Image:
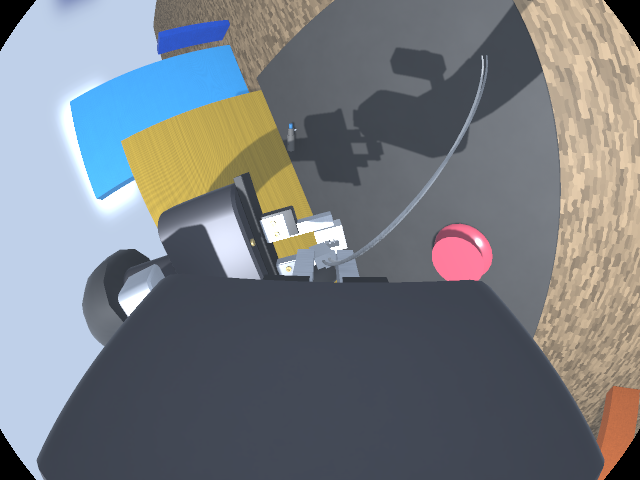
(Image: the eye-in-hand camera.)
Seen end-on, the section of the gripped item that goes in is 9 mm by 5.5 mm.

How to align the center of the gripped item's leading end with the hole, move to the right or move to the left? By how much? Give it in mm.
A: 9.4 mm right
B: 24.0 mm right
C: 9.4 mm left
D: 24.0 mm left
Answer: A

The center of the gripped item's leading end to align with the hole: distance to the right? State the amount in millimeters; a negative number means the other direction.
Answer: 9.4

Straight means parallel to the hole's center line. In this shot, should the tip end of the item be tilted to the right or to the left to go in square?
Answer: It should be tilted to the right.

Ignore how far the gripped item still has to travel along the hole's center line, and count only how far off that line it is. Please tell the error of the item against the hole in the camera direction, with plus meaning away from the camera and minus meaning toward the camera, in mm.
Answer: -9.2 mm

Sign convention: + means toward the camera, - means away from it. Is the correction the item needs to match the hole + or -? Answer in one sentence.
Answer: The correction is -.

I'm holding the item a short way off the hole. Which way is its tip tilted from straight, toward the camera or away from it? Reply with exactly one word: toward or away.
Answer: away

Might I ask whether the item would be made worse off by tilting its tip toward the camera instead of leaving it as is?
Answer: No

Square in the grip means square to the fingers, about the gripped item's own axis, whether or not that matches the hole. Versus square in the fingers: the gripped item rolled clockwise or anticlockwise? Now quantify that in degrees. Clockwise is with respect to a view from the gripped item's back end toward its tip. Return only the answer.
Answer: 19° anticlockwise

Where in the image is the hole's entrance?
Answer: [332, 243]

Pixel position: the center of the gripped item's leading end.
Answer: [317, 248]

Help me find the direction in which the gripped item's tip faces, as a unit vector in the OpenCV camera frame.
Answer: [-0.22, -0.22, 0.95]

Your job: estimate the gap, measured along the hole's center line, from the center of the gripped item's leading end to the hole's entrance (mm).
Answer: 25.5

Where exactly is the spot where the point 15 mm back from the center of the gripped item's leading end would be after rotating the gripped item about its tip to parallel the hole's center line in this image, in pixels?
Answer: [317, 261]

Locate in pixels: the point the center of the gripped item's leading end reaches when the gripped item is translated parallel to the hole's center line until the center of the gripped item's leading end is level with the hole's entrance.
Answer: [317, 232]
